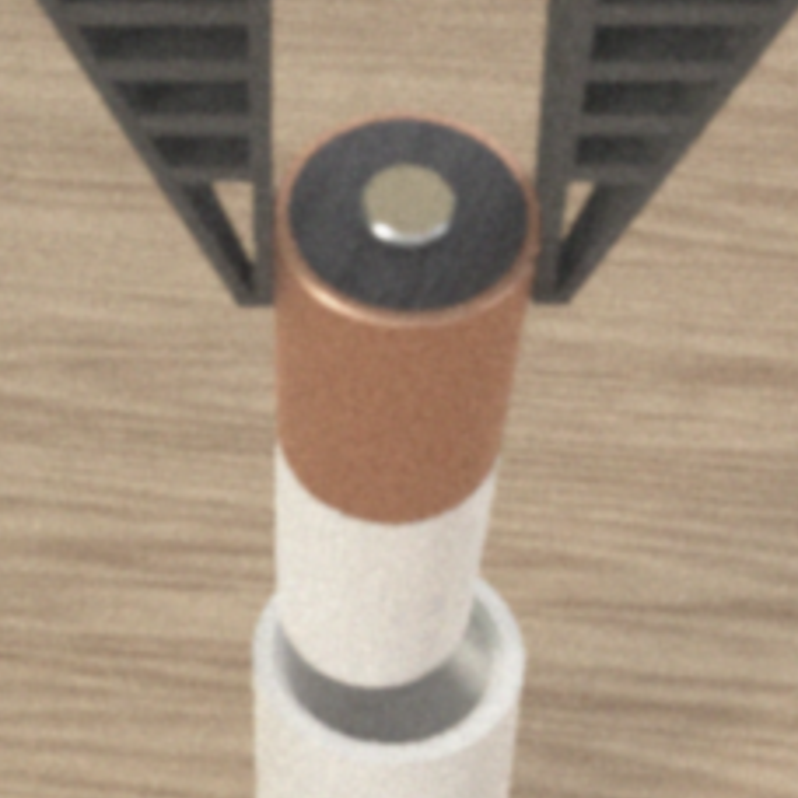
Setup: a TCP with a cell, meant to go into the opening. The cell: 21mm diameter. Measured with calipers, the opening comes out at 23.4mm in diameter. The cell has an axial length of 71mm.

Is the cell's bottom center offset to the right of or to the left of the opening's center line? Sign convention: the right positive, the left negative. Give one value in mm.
-1.8

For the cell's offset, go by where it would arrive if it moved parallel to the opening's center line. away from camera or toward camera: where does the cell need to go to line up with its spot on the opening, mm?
toward camera, 1.4 mm

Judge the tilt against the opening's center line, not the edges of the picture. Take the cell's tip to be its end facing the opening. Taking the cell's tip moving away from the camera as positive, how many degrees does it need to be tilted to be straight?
-15.4°

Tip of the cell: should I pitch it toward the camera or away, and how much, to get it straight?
Toward, 15.4°

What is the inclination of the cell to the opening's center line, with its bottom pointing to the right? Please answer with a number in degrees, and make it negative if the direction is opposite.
-1.3
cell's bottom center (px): (374, 595)
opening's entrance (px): (388, 649)
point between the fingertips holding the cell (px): (402, 289)
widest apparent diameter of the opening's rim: 211 px
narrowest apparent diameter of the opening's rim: 169 px
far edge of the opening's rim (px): (391, 568)
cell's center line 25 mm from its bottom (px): (383, 485)
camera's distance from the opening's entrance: 20.7 cm
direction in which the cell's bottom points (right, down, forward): [-0.03, 0.59, 0.80]
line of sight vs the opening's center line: 38.6 deg
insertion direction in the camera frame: [-0.02, 0.79, 0.62]
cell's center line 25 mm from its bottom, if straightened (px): (380, 431)
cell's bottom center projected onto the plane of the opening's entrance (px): (372, 638)
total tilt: 15.4 deg
